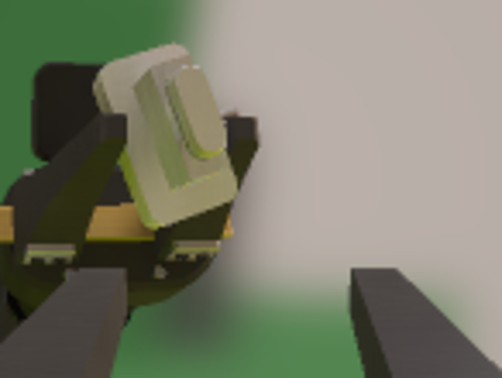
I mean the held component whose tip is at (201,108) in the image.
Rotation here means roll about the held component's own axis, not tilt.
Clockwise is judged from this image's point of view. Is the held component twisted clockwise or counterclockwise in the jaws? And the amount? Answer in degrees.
19° counterclockwise
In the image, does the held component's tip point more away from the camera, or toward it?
toward
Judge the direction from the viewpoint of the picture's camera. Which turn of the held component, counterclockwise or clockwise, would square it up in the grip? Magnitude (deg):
19° clockwise
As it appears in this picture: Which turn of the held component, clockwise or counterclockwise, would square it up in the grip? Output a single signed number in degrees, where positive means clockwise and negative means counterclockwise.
+19
